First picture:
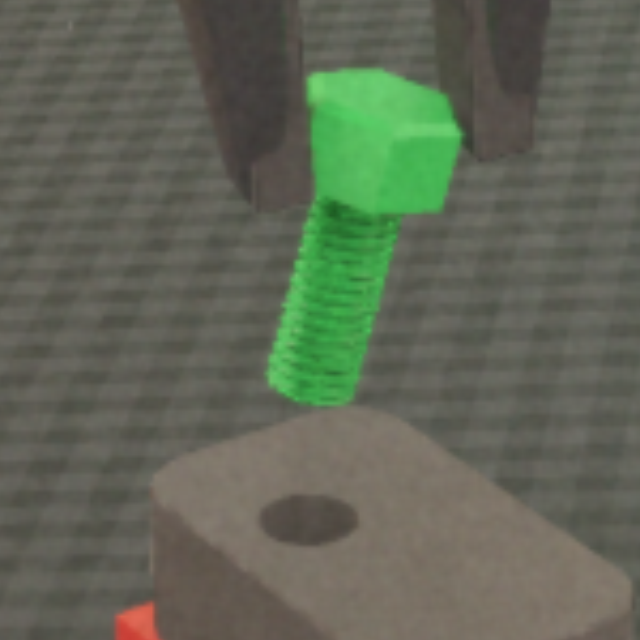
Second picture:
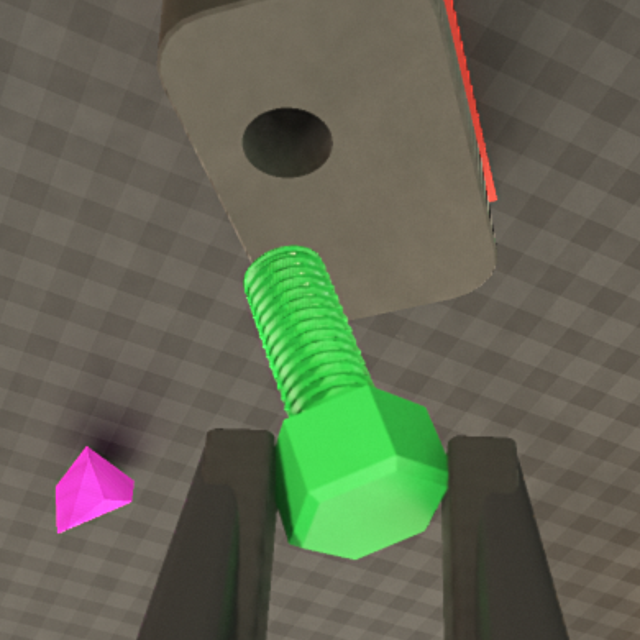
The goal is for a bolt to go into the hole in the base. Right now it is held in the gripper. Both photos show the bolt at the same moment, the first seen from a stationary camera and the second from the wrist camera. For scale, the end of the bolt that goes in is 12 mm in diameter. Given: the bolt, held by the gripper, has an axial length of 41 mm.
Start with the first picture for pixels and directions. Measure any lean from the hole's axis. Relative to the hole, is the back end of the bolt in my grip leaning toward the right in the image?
Yes

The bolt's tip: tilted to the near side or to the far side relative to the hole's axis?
Near side

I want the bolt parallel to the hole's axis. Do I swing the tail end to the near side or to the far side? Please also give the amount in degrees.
Near side, 5 deg

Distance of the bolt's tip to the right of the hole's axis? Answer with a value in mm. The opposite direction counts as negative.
0.3

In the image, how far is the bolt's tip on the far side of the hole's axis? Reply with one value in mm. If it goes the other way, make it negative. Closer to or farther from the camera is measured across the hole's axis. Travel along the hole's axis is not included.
-4.2

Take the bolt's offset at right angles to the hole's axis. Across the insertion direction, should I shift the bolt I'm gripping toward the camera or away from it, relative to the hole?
I should shift it away from the camera.
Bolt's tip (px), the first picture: [309, 387]
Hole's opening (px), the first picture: [308, 519]
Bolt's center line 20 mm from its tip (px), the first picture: [346, 248]
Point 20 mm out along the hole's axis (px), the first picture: [307, 388]
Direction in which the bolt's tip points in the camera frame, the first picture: [-0.18, 0.87, 0.45]
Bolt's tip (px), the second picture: [283, 274]
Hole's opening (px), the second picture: [287, 143]
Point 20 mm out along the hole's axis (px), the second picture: [289, 240]
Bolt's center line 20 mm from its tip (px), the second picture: [324, 382]
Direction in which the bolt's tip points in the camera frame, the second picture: [-0.30, -0.76, 0.57]
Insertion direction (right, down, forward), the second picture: [-0.05, -0.80, 0.60]
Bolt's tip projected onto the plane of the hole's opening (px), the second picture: [281, 165]
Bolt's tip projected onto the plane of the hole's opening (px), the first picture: [310, 535]

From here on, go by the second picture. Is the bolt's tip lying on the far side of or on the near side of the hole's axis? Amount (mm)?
Far side, 4.1 mm

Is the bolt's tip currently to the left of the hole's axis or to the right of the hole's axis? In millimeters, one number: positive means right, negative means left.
-1.0

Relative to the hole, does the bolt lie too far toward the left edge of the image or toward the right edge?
It lies too far toward the left edge.
